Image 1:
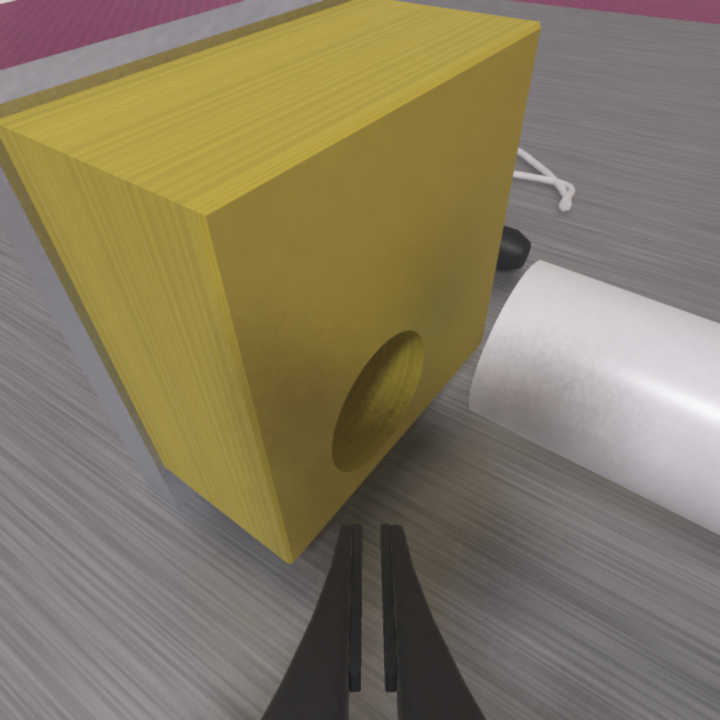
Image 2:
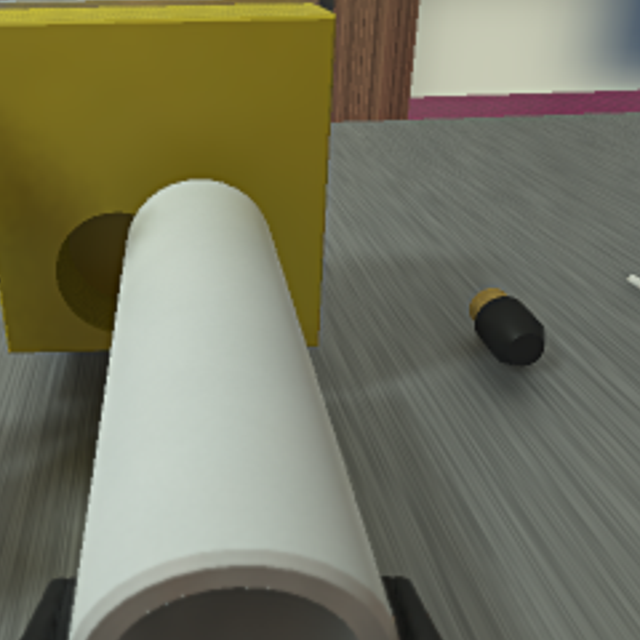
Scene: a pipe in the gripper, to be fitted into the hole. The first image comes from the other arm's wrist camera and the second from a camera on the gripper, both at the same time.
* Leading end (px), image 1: (508, 338)
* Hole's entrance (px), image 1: (381, 402)
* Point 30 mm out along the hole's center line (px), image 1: (491, 463)
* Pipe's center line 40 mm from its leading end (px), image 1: (689, 415)
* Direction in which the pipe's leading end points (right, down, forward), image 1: [-0.82, -0.41, 0.40]
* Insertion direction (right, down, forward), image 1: [-0.80, -0.41, 0.44]
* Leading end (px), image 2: (199, 250)
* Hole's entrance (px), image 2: (121, 275)
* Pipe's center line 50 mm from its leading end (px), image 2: (206, 342)
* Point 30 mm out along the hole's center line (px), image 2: (111, 319)
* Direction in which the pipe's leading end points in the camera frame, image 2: [-0.05, -0.49, 0.87]
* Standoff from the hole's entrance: 20 mm
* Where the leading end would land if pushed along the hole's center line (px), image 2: (199, 226)
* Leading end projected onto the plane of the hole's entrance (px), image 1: (435, 306)
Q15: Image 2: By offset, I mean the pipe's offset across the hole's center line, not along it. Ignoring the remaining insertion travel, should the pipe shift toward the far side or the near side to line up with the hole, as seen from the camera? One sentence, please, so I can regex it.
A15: It should shift toward the far side.
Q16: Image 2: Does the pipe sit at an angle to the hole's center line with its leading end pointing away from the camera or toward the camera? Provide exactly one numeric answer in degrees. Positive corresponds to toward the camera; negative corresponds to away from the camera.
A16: 1
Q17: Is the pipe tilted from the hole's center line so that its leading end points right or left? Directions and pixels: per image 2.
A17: Left
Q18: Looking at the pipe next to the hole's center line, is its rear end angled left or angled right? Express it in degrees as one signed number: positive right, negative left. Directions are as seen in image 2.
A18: 2
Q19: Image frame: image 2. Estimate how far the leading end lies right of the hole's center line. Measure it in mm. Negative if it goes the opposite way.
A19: 21
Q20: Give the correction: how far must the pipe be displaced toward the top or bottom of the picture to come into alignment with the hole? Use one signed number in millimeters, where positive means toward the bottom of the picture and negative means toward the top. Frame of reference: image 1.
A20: +27 mm
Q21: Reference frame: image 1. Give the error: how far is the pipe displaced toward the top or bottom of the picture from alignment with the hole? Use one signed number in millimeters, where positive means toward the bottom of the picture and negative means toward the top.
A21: -27 mm
